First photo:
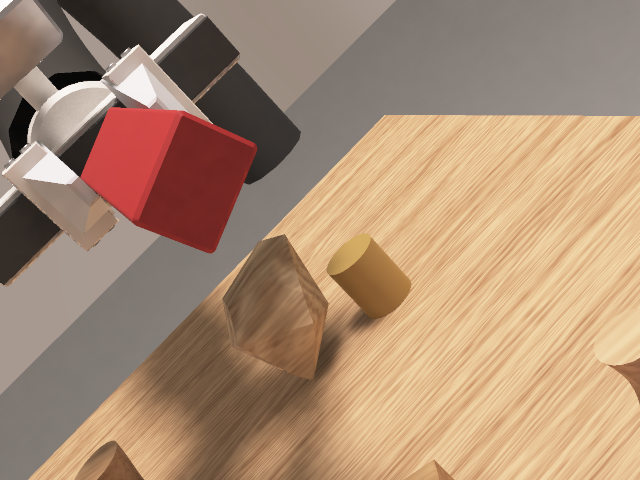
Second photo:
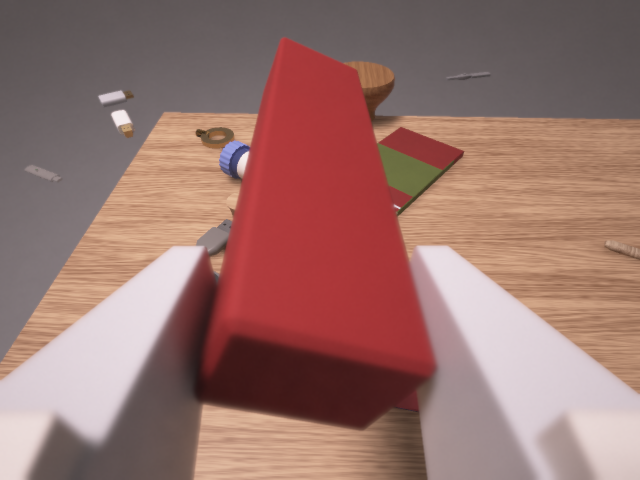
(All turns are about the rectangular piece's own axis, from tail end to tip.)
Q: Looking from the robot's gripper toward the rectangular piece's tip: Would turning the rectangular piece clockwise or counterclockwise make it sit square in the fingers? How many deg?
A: 23° counterclockwise
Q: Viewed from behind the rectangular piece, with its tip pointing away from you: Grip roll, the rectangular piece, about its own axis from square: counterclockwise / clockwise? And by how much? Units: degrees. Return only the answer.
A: 23° clockwise
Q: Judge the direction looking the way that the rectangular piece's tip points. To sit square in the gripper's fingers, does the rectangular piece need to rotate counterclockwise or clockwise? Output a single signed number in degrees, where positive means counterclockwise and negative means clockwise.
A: 23
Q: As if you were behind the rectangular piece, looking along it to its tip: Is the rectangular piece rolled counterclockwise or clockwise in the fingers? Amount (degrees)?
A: 23° clockwise
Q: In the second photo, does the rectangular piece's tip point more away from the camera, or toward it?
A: Away
